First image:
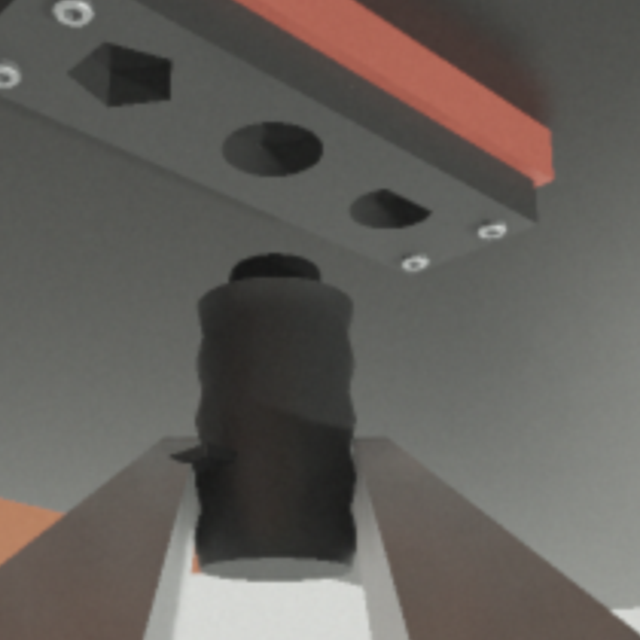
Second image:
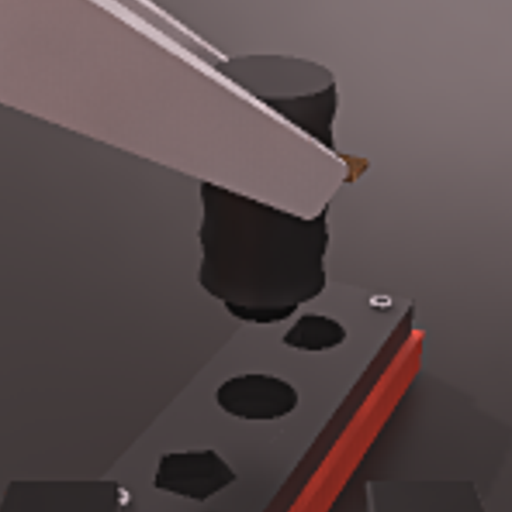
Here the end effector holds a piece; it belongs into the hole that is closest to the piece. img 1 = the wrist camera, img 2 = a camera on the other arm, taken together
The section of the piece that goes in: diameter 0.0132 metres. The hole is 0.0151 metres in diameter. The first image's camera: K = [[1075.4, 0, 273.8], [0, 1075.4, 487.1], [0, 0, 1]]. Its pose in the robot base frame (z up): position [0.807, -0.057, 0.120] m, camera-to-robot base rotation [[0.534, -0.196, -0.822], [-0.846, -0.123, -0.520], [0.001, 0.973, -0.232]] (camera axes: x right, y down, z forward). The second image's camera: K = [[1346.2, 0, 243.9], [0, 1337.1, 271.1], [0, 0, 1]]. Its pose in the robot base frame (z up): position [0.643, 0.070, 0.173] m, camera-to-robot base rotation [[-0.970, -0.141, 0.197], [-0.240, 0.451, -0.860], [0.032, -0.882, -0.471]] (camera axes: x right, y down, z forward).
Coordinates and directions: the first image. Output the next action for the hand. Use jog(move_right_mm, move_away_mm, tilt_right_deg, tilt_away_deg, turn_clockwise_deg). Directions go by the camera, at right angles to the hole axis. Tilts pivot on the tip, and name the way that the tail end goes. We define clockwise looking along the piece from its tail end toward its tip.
jog(-0.4, -0.1, 0, 0, 0)
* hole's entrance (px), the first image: (272, 150)
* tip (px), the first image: (275, 272)
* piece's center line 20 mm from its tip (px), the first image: (275, 406)
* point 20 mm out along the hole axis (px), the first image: (272, 276)
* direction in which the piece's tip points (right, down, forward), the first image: [0.00, -0.97, 0.23]
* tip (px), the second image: (260, 304)
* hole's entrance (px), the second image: (257, 396)
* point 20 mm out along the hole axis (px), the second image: (261, 302)
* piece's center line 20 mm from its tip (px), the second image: (265, 203)
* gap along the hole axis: 19.4 mm
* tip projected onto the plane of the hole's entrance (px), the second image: (257, 395)
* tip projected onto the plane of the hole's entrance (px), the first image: (275, 151)
